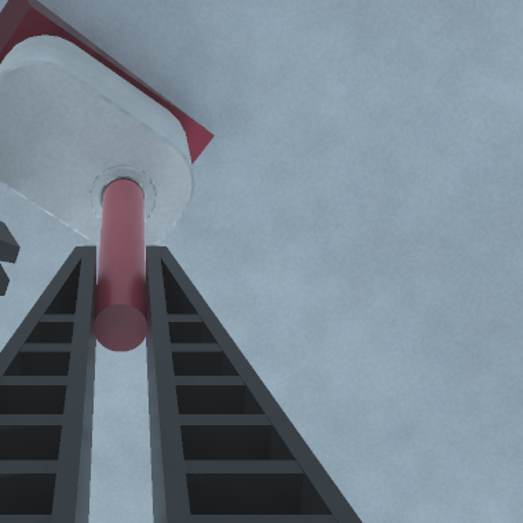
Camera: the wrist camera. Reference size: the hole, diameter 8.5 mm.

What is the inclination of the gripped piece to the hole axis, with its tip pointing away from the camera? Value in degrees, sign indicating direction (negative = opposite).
0
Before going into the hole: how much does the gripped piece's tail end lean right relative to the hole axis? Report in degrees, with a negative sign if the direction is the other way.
0
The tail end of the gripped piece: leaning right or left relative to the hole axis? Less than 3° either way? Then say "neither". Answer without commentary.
neither
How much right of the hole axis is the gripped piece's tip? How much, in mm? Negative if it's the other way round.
0
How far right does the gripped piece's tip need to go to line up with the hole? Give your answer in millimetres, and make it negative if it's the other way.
0
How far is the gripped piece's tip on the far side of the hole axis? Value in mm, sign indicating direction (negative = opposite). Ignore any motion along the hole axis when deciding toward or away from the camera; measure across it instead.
-1
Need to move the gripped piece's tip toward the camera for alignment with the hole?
no
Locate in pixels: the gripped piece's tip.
(123, 198)
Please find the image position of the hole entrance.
(123, 198)
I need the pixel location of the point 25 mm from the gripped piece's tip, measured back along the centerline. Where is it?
(122, 248)
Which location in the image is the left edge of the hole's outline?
(102, 198)
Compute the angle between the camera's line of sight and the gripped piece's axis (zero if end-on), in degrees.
20
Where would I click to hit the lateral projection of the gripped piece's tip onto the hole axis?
(123, 203)
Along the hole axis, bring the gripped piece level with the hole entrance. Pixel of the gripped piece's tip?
(123, 193)
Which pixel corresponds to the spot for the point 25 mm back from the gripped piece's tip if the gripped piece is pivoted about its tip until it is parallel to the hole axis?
(123, 247)
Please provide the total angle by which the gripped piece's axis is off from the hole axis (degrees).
1
